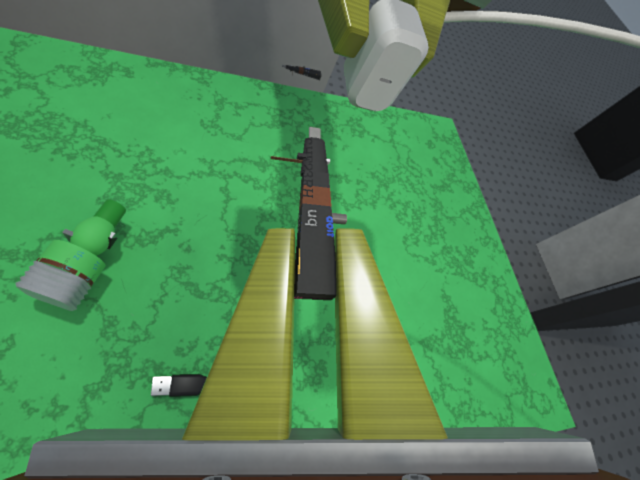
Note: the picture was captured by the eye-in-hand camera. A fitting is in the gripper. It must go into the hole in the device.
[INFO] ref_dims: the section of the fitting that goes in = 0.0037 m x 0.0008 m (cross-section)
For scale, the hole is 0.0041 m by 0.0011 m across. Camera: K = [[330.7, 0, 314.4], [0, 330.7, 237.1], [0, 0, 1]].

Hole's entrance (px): (385, 80)
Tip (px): (314, 128)
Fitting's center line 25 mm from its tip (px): (314, 197)
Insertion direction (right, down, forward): [-0.06, -0.90, 0.43]
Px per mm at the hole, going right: 3.4
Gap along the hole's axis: 7.3 mm
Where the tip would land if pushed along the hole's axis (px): (313, 111)
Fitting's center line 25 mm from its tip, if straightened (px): (320, 194)

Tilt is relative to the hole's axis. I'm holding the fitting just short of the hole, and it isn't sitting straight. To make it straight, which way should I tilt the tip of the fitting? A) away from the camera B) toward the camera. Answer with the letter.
A

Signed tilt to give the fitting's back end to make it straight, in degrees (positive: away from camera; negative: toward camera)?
-2°

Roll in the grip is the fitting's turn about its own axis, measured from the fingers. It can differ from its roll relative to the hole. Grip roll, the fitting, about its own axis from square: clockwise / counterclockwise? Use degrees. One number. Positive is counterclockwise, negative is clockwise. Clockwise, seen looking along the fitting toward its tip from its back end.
-12

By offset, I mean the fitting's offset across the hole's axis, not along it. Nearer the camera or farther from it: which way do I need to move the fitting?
Nearer the camera.

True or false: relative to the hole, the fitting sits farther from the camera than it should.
True

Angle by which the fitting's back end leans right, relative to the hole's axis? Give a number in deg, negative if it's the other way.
-4

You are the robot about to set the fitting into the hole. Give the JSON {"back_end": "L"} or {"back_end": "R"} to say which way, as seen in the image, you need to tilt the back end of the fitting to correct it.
{"back_end": "R"}
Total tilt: 5 deg
